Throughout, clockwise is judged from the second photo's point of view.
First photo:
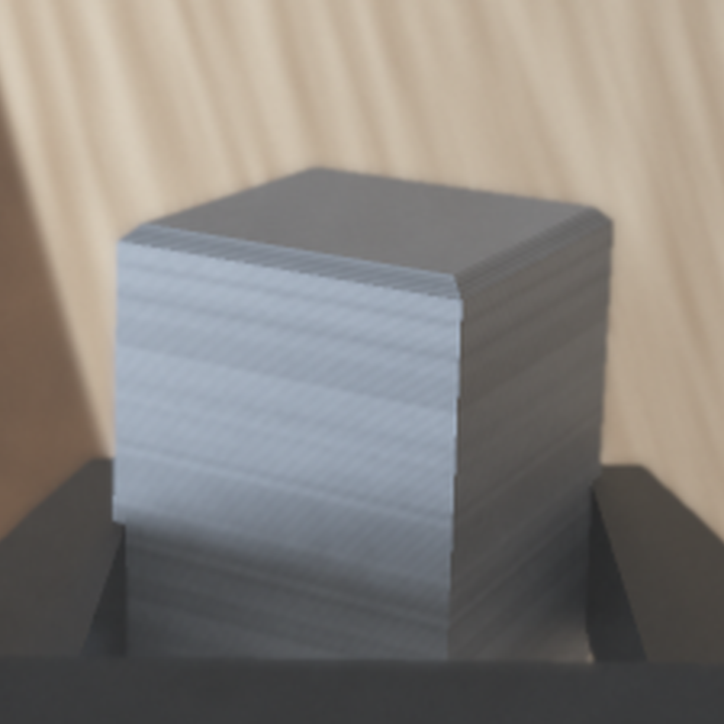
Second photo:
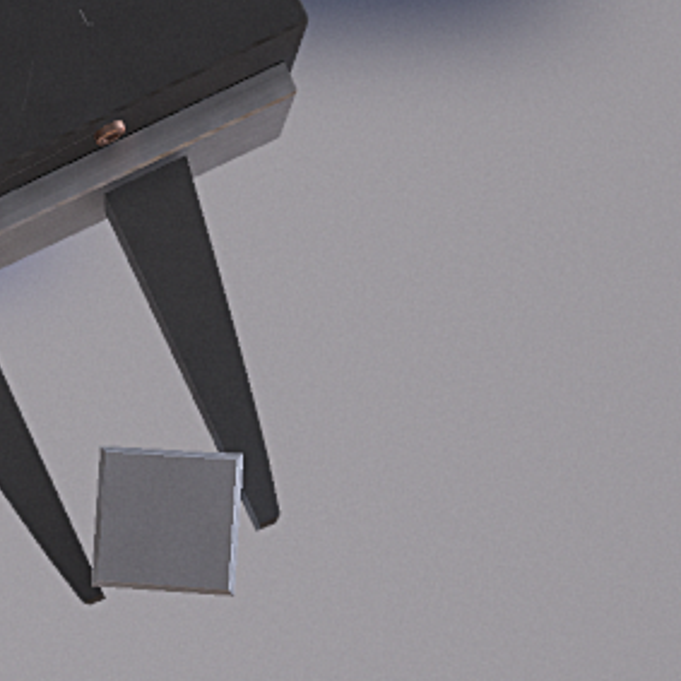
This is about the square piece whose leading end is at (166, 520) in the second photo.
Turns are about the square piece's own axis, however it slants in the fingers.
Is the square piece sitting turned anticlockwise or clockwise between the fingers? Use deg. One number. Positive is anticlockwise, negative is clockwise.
-28
